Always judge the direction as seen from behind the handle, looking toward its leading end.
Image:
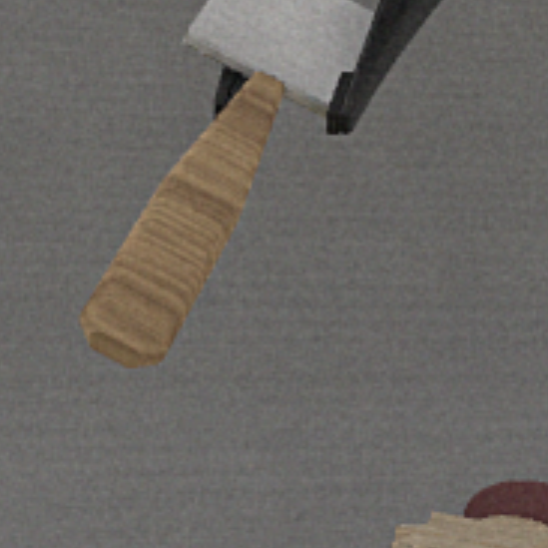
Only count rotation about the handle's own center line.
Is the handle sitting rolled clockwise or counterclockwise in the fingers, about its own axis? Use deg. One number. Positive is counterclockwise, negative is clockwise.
24
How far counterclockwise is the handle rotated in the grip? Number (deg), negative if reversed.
24
